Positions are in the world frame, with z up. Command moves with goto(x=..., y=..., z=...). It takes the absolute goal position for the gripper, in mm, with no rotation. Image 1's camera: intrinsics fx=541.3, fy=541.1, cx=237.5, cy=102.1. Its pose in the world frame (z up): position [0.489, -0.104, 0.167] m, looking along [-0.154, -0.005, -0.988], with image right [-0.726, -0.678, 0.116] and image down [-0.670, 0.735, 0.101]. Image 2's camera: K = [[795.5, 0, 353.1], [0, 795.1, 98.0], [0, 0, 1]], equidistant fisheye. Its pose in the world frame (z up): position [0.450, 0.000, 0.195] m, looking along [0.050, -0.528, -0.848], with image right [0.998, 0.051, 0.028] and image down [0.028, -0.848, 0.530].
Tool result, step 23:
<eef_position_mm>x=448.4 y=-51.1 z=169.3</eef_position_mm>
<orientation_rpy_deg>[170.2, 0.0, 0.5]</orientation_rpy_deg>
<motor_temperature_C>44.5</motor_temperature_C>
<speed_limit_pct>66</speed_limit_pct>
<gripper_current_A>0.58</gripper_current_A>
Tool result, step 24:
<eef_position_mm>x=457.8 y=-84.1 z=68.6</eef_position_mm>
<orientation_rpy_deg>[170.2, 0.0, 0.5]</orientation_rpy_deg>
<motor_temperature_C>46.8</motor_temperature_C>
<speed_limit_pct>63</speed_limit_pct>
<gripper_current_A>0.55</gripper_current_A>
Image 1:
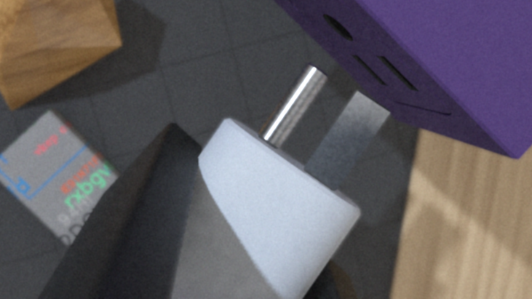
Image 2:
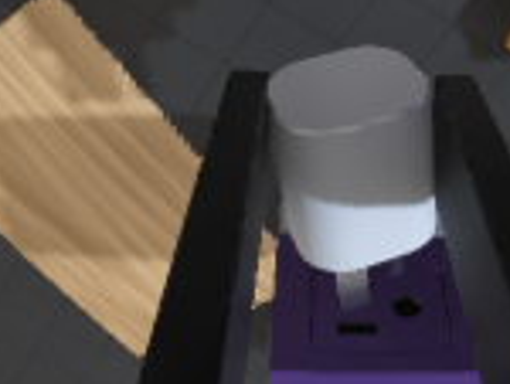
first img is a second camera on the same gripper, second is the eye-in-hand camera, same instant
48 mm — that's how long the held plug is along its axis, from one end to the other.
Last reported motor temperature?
46.8 C

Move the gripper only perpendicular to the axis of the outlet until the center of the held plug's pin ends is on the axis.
goto(x=460.7, y=-84.1, z=71.0)
